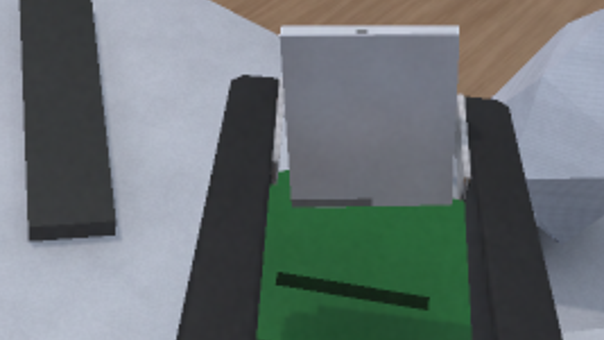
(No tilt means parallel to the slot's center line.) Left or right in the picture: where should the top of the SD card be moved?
Right

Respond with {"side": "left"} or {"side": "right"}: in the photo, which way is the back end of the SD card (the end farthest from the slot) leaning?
{"side": "left"}

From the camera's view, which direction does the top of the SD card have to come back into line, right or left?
Right

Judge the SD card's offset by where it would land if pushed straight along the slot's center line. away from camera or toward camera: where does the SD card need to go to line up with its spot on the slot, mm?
toward camera, 2 mm

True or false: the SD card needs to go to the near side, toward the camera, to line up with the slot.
True

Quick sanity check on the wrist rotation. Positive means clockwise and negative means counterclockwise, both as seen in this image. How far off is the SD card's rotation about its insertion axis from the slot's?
-6°
